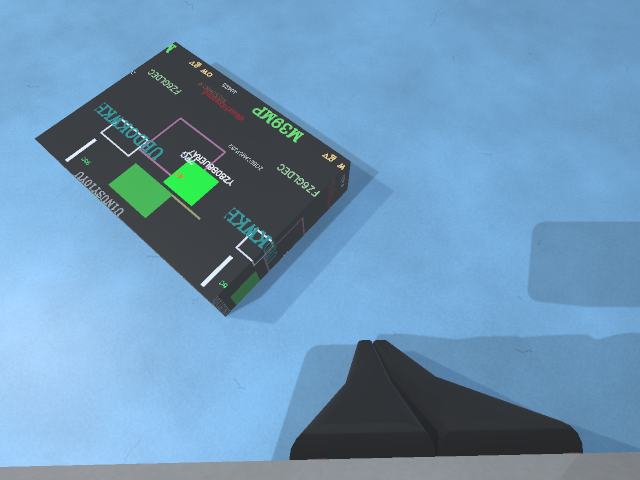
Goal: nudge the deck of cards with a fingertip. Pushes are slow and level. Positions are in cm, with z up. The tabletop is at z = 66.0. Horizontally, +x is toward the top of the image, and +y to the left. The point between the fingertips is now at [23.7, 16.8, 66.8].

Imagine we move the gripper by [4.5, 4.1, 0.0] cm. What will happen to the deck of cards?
It slides along with almost no turn.

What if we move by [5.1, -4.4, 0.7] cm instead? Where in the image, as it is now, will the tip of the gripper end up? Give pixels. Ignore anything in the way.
[488, 204]

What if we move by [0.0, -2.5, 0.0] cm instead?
[450, 353]

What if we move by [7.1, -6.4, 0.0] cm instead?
[523, 169]
